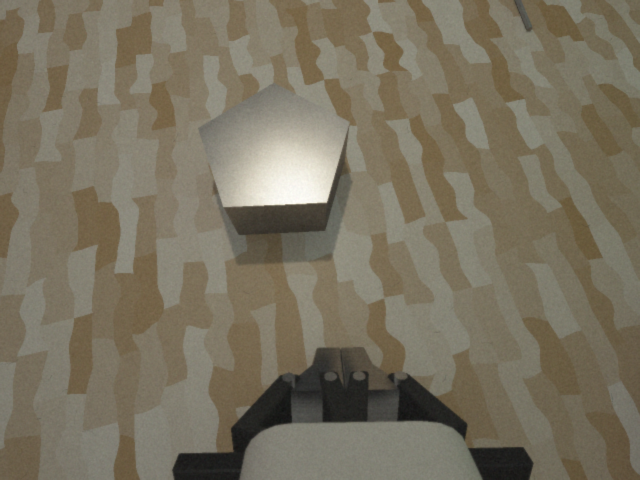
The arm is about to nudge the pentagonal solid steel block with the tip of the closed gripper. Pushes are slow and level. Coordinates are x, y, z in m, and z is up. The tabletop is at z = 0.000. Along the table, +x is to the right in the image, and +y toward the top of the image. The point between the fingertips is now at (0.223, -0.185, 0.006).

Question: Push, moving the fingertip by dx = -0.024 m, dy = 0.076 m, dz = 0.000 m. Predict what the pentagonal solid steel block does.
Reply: It slides along with almost no turn.

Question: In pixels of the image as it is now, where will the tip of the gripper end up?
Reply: (289, 204)

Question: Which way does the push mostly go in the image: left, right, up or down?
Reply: up

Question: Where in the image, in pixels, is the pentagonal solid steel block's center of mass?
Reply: (278, 165)
